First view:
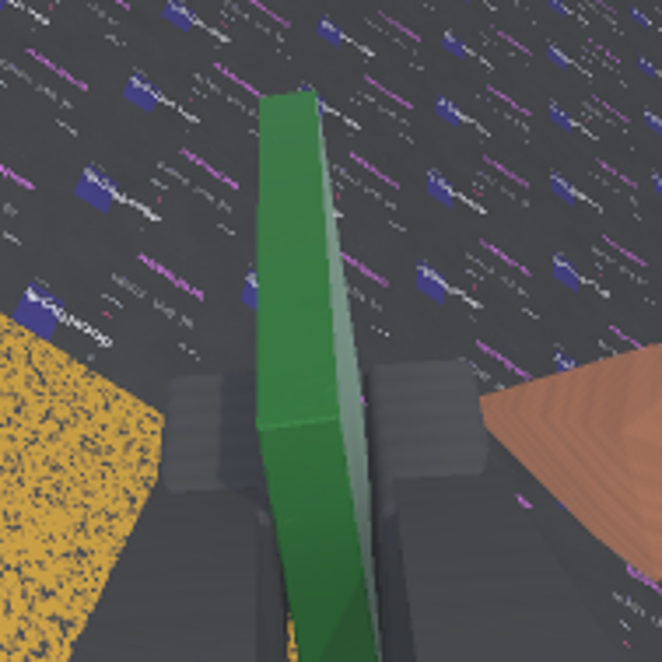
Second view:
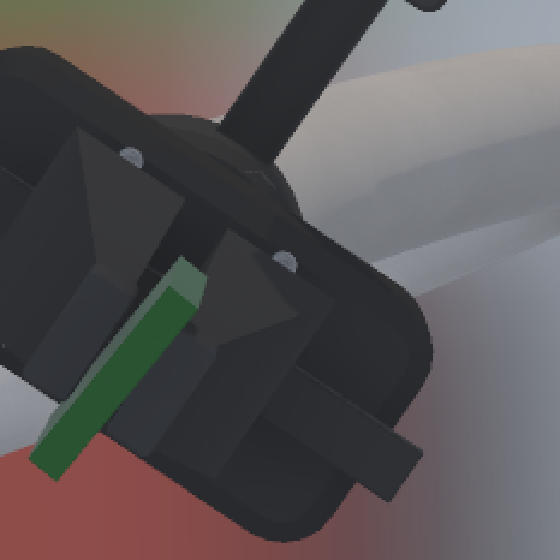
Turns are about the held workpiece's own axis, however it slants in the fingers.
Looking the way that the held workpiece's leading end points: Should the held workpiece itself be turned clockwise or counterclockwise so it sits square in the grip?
Clockwise

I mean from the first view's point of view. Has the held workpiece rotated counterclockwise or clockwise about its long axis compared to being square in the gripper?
Counterclockwise

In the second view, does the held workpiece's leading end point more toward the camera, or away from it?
Toward
